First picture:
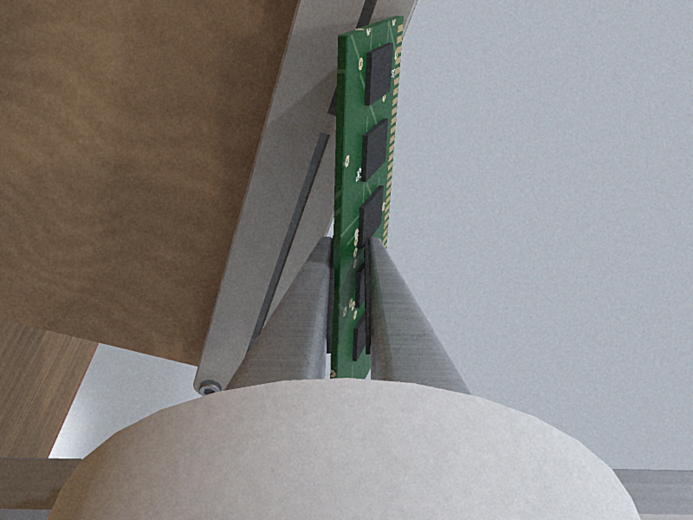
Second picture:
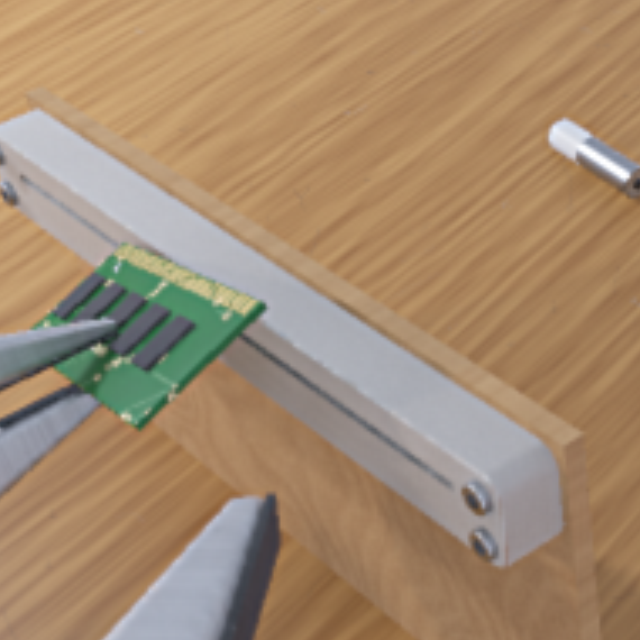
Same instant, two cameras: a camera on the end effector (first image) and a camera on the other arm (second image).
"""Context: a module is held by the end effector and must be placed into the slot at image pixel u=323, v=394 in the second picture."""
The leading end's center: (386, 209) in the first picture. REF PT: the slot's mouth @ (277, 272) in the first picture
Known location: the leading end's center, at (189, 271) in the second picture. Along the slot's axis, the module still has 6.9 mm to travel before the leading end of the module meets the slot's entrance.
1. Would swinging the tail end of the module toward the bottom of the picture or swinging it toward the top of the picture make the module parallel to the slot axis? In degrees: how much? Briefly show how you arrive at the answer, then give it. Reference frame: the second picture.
Leading end at (189, 271)
30 mm back along its center line: (80, 374)
If it were straight, that would be at (56, 334)
The difference has a component of 45.0 px toward the bottom of the picture
At about 5.3 px/mm, that's 45.0 / 5.3 = 8.5 mm
Its tail end leans asin(8.5 / 30) = 16° that way, so its leading end points toward the top of the picture
Answer: up, 16 deg
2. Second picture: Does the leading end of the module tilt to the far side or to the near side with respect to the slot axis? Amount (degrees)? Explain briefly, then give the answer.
If it were straight, the module would be seen about 69° from end-on
It's seen about 82° from end-on
Its tail end leans 82 - 69 = 13° to the far side, so its leading end points to the near side
Answer: near side, 13 deg
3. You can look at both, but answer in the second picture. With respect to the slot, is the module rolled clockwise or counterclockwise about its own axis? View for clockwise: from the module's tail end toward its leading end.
counterclockwise
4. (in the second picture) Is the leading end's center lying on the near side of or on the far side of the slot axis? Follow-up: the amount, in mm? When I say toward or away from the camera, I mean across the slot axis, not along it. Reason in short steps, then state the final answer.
The second picture: leading end at (189, 271), slot at (323, 394)
The first picture: leading end at (386, 209), slot at (277, 272)
Let g be the gap along the axis, d the offset away from the second picture's camera, and s the offset downward in the second picture
s ≈ -33.3 mm
In the second picture it looks 11.4 mm out along the axis: 0.92 g + 0.38 d + 0.02 s = 11.4
In the first picture it looks -18.9 mm out along the axis: 0.61 g - 0.69 d + 0.39 s = -18.9
Solving: g = 7.0 mm, d = 14.8 mm
Answer: far side, 14.8 mm
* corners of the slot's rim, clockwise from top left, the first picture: (319, 137), (328, 140), (247, 373), (239, 371)
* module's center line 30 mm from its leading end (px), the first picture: (340, 268)
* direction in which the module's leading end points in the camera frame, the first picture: [0.34, -0.44, 0.83]
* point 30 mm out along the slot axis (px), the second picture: (195, 463)
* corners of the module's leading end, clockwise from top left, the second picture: (127, 242), (259, 299), (264, 306), (132, 248)
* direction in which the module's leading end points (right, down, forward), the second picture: [0.68, -0.71, 0.18]
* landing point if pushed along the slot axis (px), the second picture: (218, 257)
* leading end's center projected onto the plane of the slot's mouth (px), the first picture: (385, 194)
